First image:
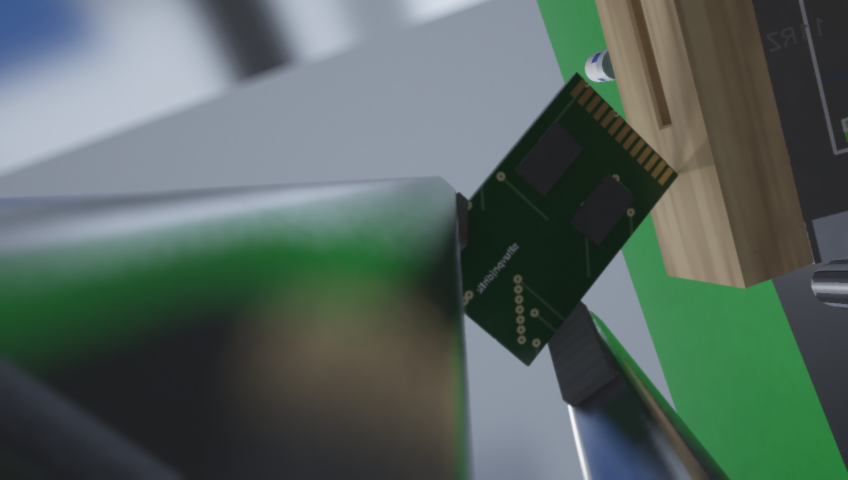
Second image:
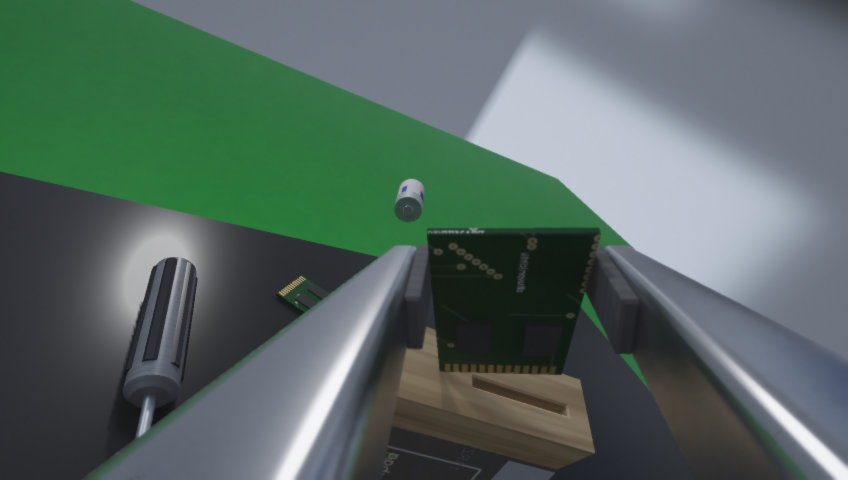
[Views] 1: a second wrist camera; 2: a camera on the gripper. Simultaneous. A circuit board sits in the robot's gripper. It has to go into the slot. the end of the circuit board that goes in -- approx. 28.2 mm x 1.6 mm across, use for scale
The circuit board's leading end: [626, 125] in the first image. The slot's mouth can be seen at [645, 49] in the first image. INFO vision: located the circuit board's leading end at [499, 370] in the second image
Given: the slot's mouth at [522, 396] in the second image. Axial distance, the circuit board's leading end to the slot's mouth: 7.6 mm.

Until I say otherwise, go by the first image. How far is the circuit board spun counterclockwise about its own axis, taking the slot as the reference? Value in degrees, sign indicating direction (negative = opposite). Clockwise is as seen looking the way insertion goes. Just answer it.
-1

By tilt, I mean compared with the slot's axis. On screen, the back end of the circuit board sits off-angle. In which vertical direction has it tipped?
Down
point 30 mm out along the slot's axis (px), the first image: [499, 90]
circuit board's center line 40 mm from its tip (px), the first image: [494, 290]
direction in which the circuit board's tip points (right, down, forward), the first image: [0.64, -0.77, 0.08]
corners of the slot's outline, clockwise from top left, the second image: [473, 376], [566, 406], [568, 415], [474, 386]
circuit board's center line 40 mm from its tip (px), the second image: [509, 257]
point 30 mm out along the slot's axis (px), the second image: [608, 342]
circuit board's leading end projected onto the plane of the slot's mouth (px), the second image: [481, 383]
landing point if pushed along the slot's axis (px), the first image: [662, 114]

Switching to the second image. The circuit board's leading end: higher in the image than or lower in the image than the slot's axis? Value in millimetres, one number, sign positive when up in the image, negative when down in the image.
+7.9

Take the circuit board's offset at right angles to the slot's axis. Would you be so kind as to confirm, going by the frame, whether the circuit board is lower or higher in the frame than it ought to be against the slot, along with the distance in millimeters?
Higher, 7.9 mm

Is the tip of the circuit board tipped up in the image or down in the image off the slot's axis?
down

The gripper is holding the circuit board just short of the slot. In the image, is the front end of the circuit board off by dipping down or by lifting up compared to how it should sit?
down

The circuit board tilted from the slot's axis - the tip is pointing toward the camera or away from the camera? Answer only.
away
